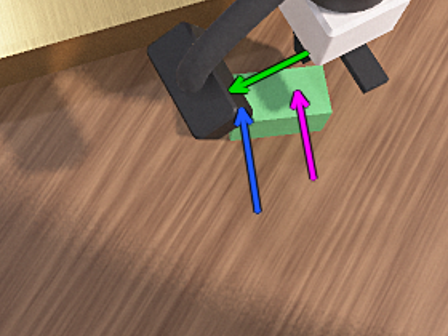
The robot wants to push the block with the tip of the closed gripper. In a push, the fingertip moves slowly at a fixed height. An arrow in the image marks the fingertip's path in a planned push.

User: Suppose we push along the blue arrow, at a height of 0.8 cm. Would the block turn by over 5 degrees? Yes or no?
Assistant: Yes
